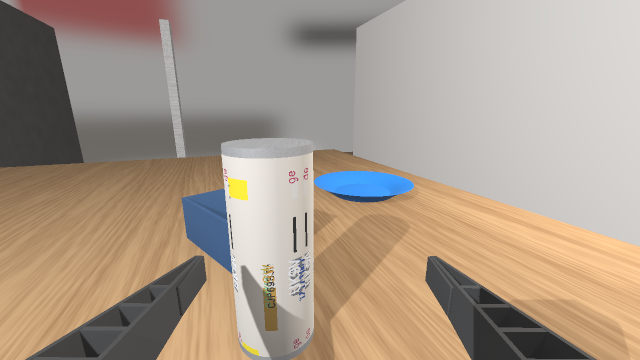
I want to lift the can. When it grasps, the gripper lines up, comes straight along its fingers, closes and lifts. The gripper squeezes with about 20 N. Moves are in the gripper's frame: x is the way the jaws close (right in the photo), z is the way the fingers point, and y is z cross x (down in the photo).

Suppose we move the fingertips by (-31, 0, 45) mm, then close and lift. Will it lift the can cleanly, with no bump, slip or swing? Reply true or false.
true

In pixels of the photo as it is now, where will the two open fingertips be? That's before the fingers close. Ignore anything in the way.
(186, 228) and (351, 228)

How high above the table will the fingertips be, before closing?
78 mm
